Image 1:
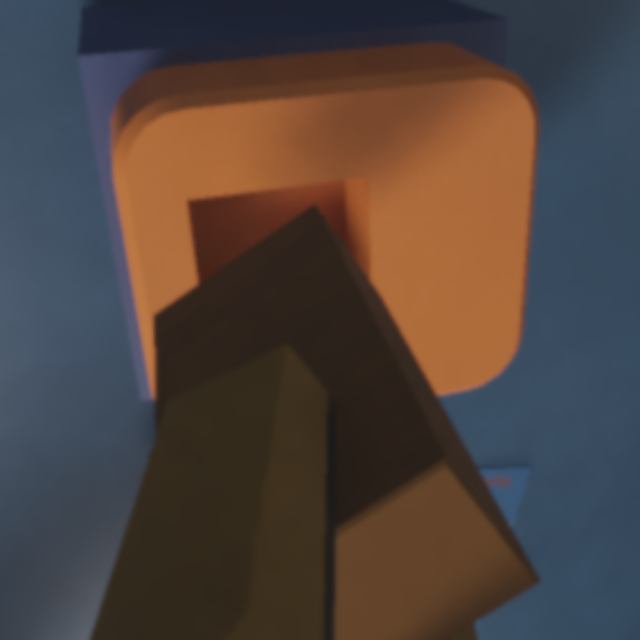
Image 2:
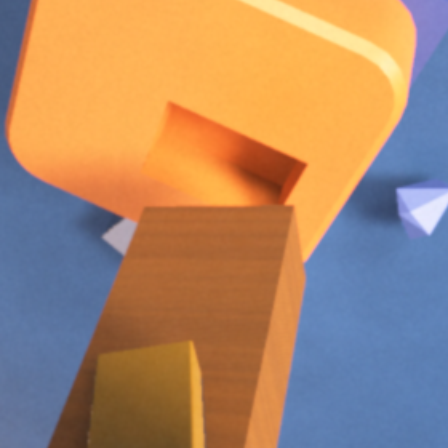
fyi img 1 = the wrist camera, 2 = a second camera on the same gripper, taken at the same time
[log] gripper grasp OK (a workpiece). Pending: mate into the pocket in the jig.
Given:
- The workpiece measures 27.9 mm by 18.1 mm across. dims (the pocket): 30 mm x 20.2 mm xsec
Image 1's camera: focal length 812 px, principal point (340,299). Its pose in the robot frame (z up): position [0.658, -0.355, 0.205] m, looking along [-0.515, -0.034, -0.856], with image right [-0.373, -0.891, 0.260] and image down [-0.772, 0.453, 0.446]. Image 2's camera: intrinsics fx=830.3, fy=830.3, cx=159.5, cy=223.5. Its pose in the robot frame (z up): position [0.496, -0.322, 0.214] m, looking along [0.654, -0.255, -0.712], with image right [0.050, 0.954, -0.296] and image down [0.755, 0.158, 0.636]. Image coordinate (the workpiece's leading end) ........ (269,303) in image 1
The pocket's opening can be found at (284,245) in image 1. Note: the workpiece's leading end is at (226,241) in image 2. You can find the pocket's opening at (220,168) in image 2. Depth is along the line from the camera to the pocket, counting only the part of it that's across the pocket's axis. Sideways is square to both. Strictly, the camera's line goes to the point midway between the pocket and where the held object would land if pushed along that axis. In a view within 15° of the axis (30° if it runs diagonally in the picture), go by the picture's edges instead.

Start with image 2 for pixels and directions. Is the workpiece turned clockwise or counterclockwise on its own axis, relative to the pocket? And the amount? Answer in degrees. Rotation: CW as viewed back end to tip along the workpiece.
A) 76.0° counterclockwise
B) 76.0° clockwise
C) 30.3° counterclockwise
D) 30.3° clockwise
C
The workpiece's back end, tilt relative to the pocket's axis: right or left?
right
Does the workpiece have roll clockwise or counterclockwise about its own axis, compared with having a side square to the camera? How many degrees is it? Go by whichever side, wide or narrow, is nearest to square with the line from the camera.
counterclockwise, 21.2°
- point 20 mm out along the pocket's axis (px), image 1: (311,298)
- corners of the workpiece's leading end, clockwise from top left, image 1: (153,313), (314,202), (380,293), (228,395)
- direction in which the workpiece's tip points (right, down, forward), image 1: [-0.21, -0.45, 0.87]
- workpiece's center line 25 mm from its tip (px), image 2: (197,343)
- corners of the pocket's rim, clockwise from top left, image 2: (168,100), (308,163), (269,230), (140,172)
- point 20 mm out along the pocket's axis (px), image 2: (194,231)
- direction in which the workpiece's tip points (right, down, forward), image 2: [0.25, -0.66, 0.71]
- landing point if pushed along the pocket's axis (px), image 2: (248,180)
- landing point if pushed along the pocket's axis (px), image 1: (248,251)
